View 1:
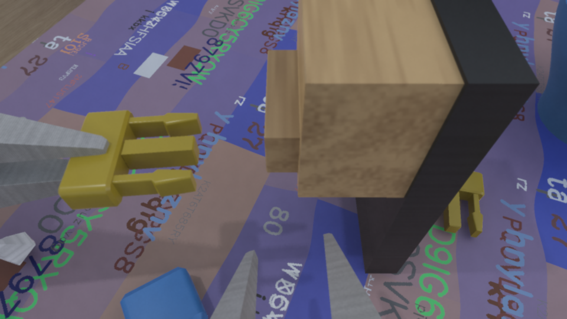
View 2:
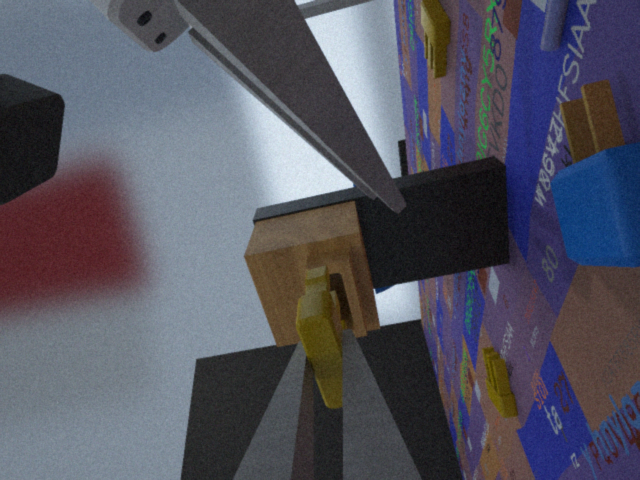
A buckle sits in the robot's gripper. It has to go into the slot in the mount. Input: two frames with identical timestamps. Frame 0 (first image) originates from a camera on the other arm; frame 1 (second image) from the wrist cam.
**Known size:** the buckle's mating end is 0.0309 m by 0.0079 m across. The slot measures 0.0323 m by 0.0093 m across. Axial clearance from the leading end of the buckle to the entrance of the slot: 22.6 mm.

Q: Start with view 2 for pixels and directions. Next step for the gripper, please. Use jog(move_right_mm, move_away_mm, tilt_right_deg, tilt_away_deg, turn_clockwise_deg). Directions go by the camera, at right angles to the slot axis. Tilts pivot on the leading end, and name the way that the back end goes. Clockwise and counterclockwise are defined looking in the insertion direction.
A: jog(4.4, 18.7, -1, 4, 3)
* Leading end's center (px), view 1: [196, 150]
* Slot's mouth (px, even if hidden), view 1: [266, 109]
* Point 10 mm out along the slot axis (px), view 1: [239, 109]
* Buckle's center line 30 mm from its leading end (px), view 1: [105, 156]
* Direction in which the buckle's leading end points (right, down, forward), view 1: [1.00, -0.07, 0.02]
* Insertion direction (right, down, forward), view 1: [1.00, 0.00, 0.00]
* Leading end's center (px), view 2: [327, 299]
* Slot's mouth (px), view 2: [338, 303]
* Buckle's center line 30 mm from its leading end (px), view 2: [328, 348]
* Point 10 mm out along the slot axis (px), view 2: [338, 317]
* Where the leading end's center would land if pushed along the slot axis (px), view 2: [327, 268]
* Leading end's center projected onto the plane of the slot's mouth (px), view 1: [265, 150]
